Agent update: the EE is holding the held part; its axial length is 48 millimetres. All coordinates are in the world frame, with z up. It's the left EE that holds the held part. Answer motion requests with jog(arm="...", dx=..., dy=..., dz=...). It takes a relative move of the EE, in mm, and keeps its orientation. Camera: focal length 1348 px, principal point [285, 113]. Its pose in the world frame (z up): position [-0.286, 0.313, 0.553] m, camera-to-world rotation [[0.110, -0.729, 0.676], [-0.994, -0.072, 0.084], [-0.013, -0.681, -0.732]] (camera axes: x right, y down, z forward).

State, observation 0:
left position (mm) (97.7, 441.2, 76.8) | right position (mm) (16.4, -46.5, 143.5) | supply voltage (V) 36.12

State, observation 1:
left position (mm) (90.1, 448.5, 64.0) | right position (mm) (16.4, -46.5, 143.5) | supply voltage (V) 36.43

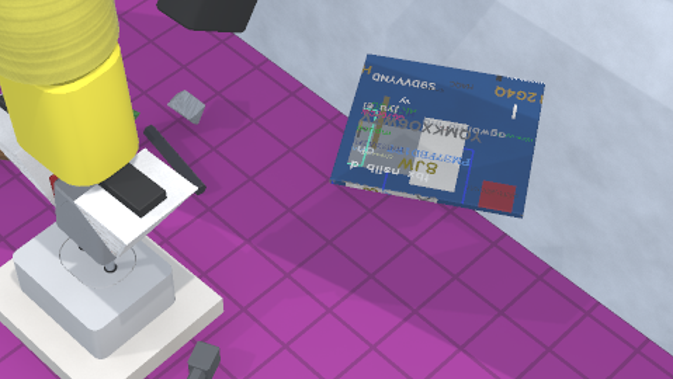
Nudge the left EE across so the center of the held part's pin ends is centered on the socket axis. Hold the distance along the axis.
jog(arm="left", dx=0.2, dy=-0.1, dz=0.0)
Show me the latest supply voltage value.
36.43 V
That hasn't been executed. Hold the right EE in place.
jog(arm="right", dx=0.0, dy=0.0, dz=0.0)
